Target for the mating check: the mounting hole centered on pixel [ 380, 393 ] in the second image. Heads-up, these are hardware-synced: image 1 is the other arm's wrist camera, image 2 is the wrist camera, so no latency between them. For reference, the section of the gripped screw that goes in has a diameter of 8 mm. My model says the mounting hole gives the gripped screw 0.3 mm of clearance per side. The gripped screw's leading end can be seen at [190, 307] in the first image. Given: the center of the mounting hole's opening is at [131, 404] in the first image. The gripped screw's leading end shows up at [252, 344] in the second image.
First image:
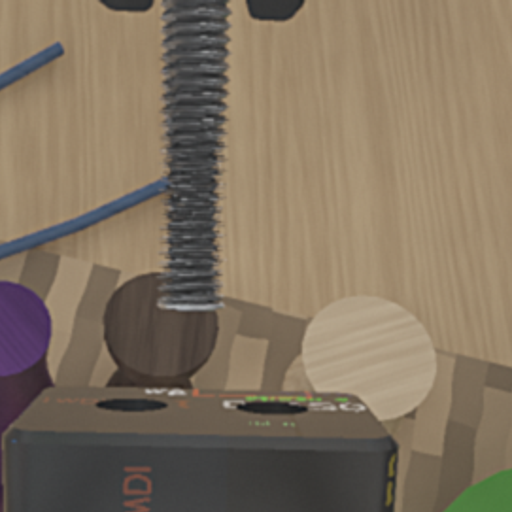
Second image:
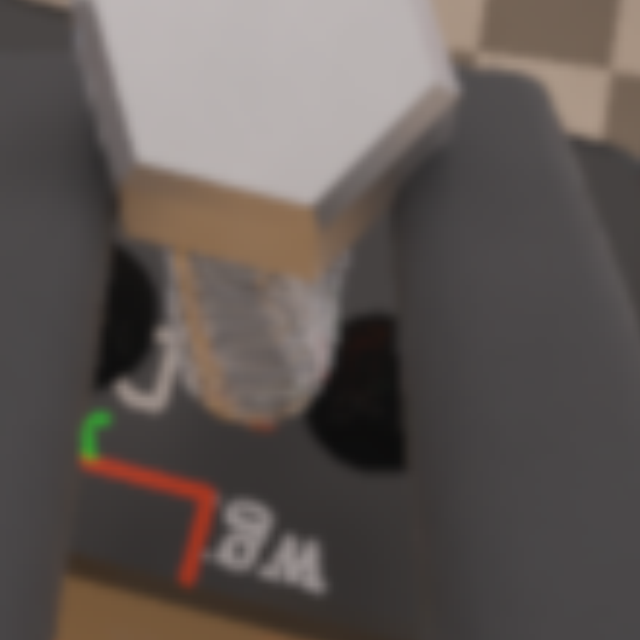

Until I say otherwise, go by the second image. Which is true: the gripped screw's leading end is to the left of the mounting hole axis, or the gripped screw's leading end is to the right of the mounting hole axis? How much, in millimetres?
Left, 6.9 mm
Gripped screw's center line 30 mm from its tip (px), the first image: [195, 31]
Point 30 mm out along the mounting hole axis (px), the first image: [133, 137]
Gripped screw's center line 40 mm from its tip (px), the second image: [260, 113]
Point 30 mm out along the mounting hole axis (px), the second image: [411, 253]
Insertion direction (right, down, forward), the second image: [0.00, 0.42, 0.91]
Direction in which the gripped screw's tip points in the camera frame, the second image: [0.00, 0.42, 0.91]
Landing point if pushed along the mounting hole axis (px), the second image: [250, 392]
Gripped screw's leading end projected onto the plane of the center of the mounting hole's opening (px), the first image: [188, 403]

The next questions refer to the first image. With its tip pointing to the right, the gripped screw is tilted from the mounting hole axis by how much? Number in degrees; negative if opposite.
0
